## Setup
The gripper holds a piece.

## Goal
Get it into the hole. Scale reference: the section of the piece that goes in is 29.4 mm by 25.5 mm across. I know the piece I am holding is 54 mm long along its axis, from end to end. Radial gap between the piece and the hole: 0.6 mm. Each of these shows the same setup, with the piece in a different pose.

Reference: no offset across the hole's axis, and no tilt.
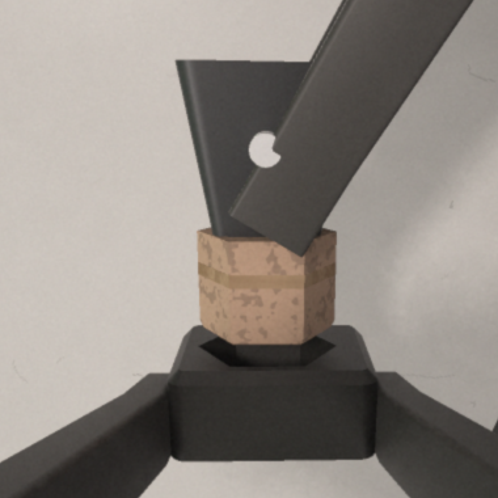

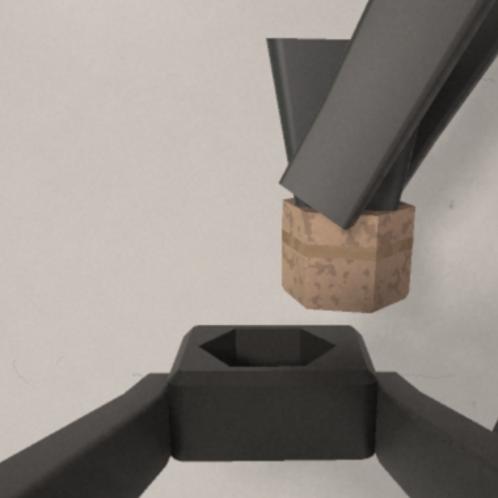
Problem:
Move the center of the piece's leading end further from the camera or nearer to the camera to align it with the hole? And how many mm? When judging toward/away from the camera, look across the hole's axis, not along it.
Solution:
nearer, 9.5 mm
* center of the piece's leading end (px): (344, 294)

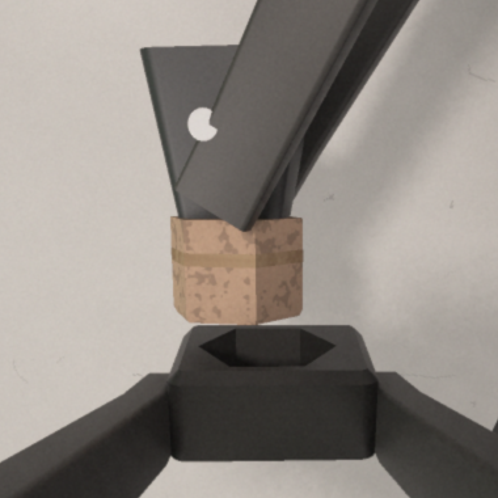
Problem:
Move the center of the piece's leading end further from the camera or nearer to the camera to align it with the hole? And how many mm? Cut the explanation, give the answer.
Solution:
nearer, 2.7 mm
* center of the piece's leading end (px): (237, 313)

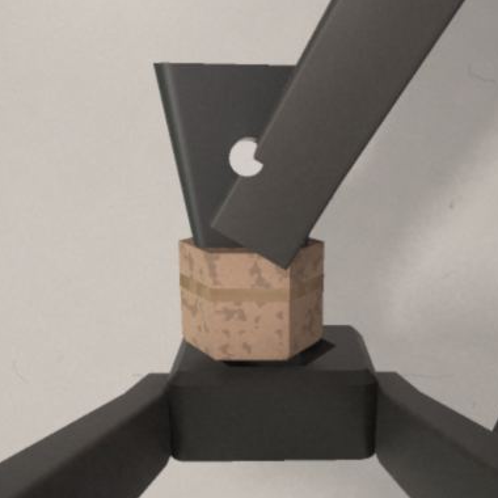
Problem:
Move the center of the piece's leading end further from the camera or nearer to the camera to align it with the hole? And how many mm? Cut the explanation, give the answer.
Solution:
further, 6.8 mm
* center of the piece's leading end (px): (252, 340)
